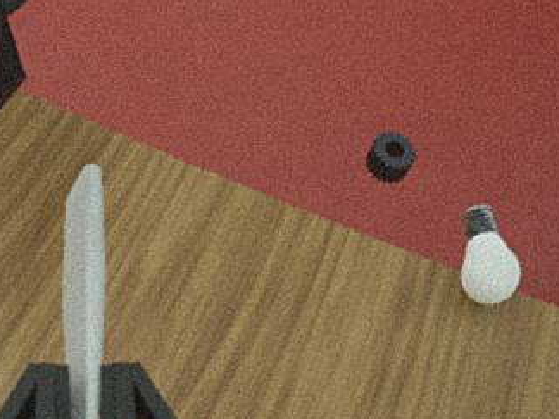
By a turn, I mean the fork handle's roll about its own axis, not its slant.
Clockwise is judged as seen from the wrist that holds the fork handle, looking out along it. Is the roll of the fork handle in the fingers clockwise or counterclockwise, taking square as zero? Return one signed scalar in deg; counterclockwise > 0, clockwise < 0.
-25
